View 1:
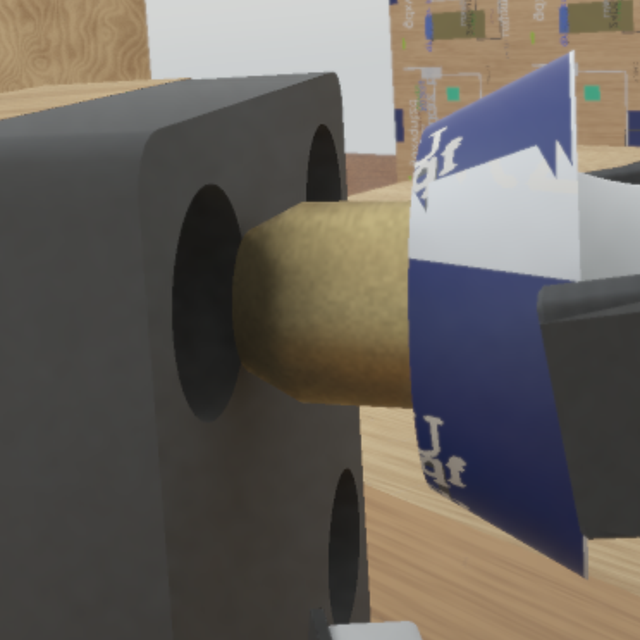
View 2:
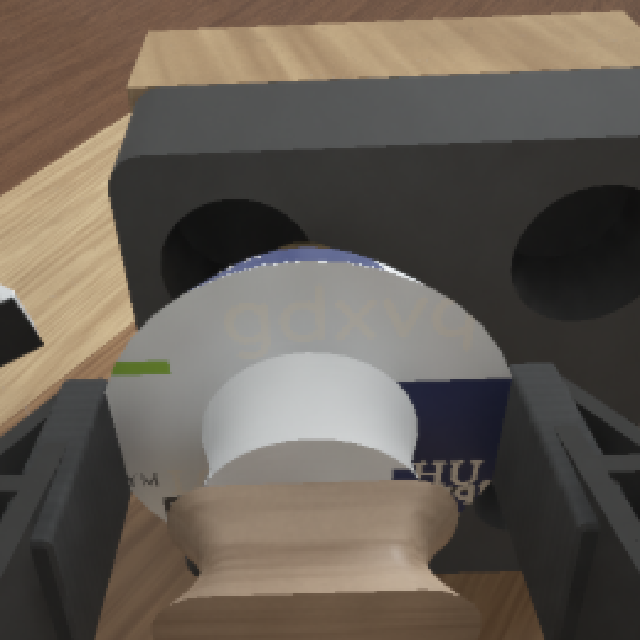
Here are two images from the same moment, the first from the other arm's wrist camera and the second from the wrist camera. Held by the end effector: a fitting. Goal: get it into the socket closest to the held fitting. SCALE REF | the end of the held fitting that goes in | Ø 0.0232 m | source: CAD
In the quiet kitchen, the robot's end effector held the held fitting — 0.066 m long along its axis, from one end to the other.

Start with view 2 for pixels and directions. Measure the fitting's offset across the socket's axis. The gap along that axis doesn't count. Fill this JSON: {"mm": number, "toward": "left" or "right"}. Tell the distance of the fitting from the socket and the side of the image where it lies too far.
{"mm": 11.0, "toward": "right"}
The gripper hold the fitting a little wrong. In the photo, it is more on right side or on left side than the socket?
Right side
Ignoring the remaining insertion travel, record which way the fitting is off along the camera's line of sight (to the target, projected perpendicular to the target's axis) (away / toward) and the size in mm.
Away, 2.0 mm
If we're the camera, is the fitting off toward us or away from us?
away from us
